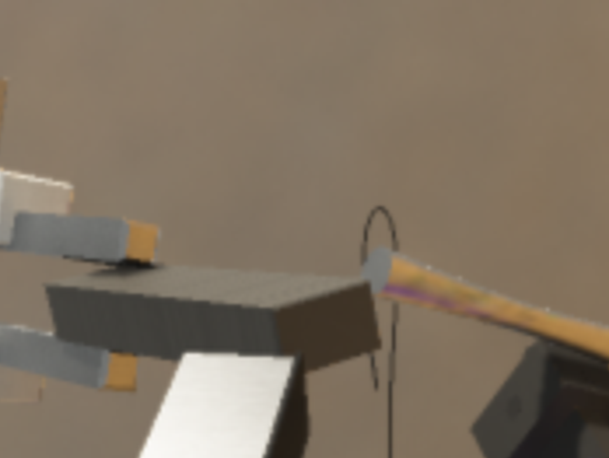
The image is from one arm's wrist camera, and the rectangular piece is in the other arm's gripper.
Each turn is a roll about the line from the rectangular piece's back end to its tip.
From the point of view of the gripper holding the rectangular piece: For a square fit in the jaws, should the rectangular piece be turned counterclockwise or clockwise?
counterclockwise
